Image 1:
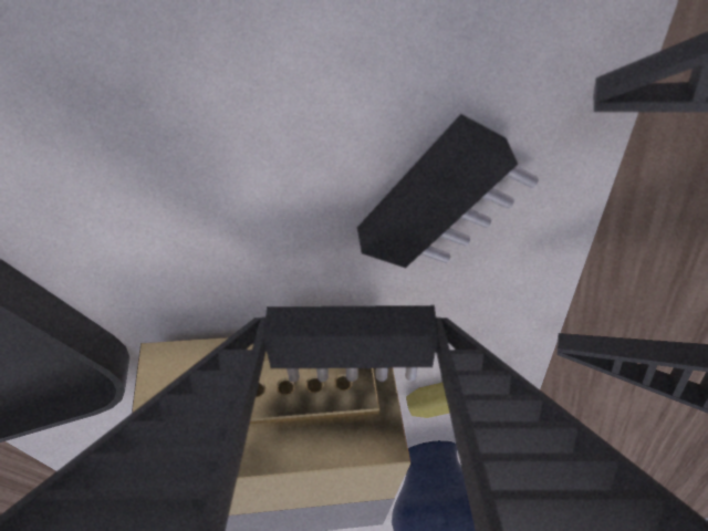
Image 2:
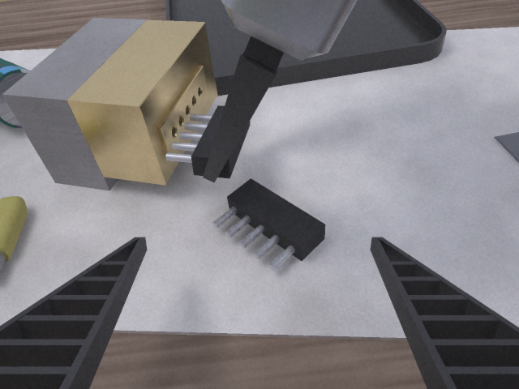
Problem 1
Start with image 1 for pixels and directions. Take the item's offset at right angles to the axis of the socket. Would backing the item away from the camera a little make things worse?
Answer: Yes
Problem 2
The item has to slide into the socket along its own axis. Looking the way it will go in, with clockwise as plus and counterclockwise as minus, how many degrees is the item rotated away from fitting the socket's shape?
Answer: +7°
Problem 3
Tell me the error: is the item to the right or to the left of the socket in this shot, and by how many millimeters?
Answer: To the right, 18 millimeters
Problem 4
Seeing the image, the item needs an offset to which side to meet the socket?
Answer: The left
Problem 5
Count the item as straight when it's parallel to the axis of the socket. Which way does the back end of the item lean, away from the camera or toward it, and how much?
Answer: Away from the camera, 2 degrees.
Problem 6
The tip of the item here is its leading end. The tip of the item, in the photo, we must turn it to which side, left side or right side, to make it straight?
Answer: left
